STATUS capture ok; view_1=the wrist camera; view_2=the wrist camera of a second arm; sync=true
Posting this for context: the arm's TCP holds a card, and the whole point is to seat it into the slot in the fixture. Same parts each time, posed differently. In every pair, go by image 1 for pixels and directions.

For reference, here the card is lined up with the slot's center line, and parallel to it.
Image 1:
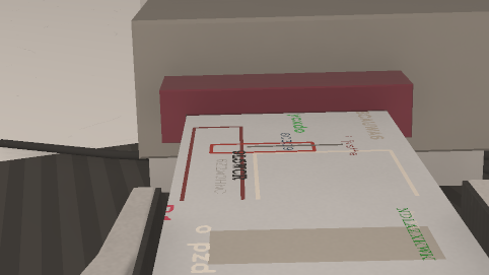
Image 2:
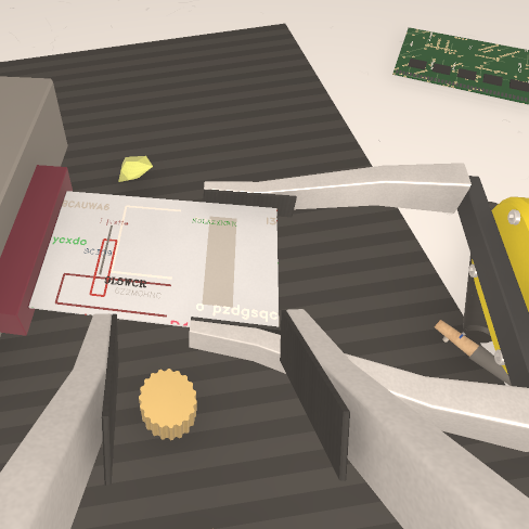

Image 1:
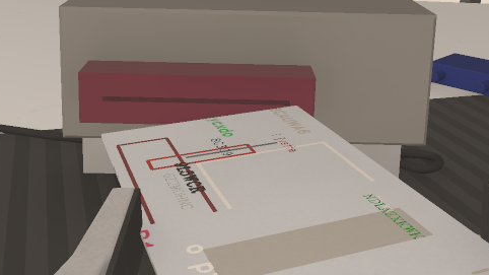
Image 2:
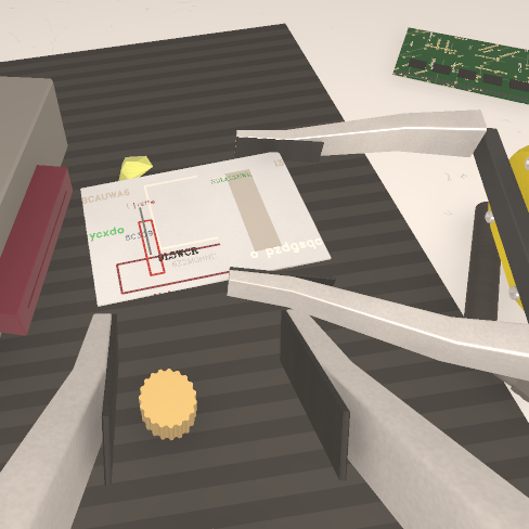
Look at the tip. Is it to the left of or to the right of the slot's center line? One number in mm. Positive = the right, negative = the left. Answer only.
2.8

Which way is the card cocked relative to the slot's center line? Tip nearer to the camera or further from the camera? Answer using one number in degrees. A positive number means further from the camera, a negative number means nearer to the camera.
4
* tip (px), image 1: (203, 120)
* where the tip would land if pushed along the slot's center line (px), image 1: (206, 102)
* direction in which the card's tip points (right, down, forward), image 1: [-0.33, -0.18, 0.93]

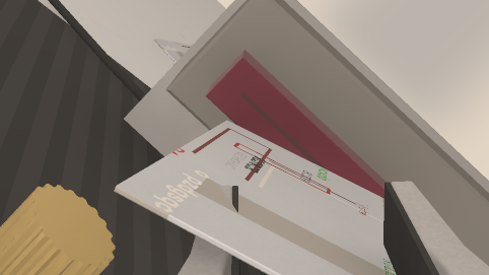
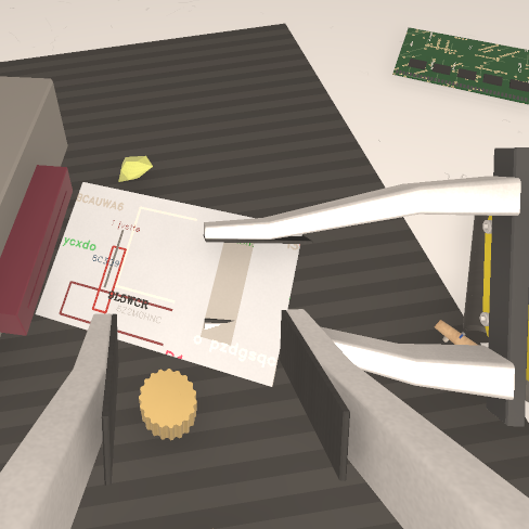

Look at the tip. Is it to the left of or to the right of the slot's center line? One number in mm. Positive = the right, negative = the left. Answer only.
0.2

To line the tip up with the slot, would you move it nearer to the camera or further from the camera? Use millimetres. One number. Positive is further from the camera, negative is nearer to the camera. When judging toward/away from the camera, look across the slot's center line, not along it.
0.2

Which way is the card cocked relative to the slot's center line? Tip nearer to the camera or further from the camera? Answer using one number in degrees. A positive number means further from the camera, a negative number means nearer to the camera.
10
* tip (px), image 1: (315, 165)
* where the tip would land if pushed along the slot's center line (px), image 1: (314, 160)
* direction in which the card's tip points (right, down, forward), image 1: [0.18, 0.05, 0.98]

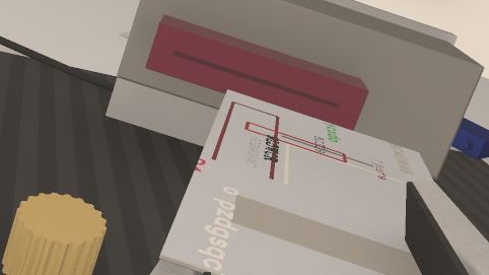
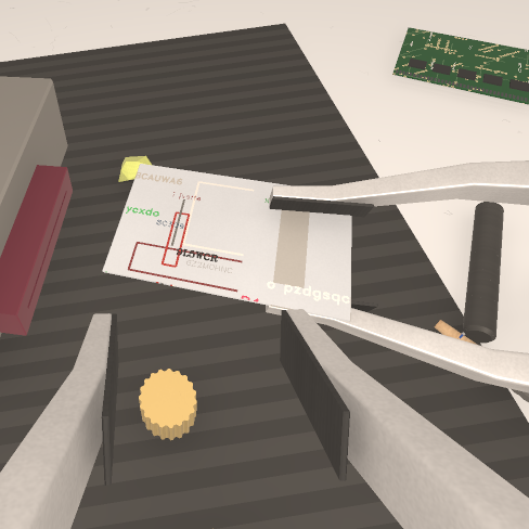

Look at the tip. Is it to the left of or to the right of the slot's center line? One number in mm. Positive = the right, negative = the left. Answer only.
15.1

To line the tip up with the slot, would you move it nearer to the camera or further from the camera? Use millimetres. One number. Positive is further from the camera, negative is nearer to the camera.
-8.0

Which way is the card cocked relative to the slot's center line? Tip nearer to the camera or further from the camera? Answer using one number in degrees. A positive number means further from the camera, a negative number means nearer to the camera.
3
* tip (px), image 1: (322, 121)
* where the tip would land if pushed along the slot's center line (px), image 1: (310, 92)
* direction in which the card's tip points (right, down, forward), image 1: [0.10, -0.16, 0.98]

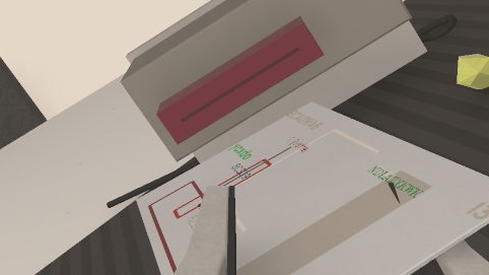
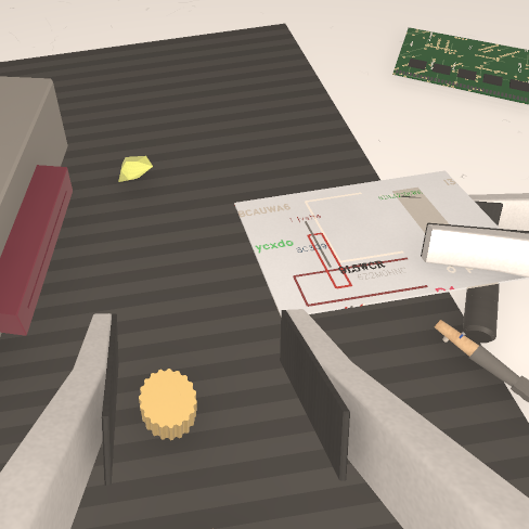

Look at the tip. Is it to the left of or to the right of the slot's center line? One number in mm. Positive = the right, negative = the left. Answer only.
-3.8

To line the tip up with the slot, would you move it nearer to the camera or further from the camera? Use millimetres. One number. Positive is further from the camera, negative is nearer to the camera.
5.7

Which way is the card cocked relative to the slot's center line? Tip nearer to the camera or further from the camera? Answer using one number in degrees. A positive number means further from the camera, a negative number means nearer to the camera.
9
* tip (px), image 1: (227, 150)
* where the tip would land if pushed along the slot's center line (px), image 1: (229, 71)
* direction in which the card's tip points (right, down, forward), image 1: [-0.25, -0.03, 0.97]
